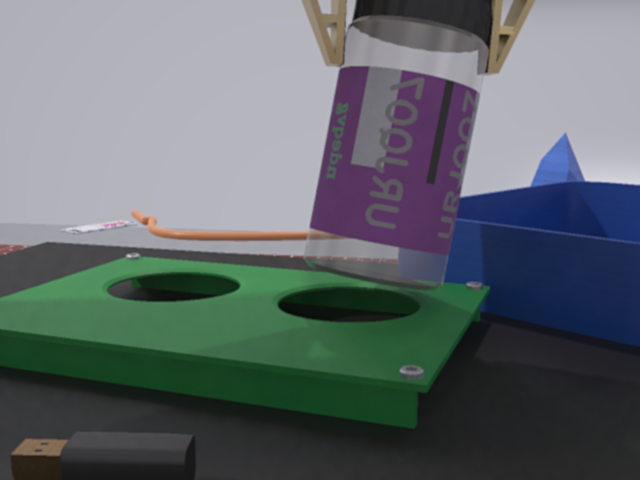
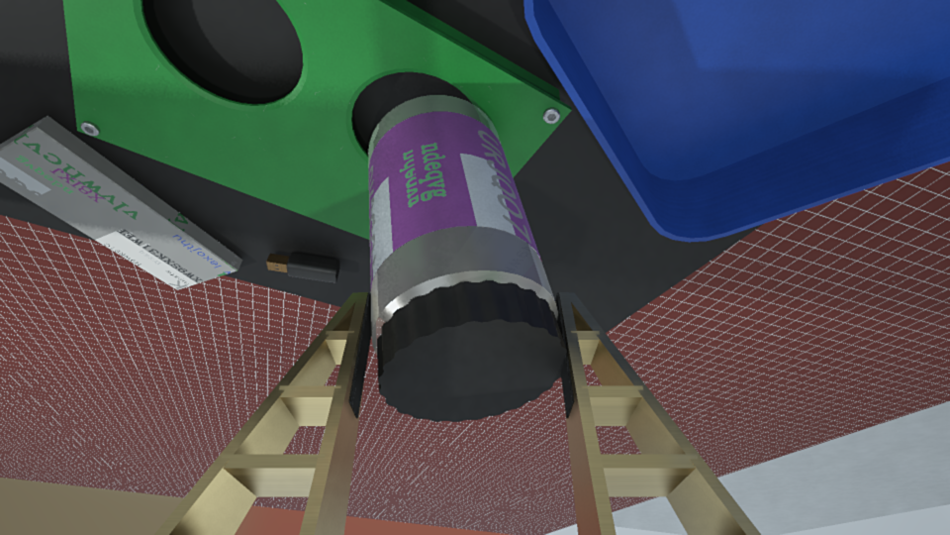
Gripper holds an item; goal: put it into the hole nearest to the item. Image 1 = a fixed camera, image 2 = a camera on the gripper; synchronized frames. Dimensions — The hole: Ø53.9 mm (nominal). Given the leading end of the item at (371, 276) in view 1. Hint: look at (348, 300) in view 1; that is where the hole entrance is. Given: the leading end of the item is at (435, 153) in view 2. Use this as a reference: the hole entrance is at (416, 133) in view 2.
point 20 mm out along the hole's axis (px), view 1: (349, 248)
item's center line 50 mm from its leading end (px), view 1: (397, 144)
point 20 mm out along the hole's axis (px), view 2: (410, 166)
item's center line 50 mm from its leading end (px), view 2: (450, 239)
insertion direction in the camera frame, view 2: [0.05, -0.80, 0.60]
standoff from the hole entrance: 9.7 mm
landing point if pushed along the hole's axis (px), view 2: (437, 138)
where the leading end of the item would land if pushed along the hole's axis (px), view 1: (371, 301)
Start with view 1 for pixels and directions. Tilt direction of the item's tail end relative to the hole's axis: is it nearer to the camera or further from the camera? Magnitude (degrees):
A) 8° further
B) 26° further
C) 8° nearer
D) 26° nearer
A
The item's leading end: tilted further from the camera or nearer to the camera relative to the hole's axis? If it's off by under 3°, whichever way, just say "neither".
nearer
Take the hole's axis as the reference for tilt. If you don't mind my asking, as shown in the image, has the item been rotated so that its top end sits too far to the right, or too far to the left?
Its top end sits 10° too far to the right.
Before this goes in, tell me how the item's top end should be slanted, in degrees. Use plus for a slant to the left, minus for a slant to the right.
+10°
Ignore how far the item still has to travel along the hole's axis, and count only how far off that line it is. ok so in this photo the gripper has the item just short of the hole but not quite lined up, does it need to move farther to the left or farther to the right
farther to the left
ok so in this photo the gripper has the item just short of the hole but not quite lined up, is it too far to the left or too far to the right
too far to the right
